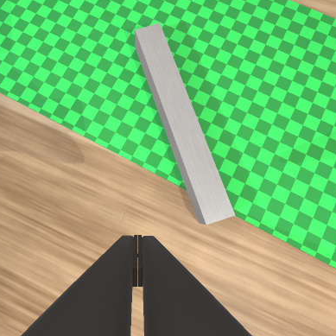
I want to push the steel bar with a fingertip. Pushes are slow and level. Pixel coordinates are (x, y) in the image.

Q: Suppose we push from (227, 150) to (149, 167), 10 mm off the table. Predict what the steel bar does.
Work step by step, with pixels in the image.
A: In the image, it goes mostly left.
The center of mass is at (178, 120).
The push's line passes below the center of mass.
Pushing left, below the center of mass, turns it clockwise.
Answer: It slides, and turns clockwise by about 35° (seen from above).
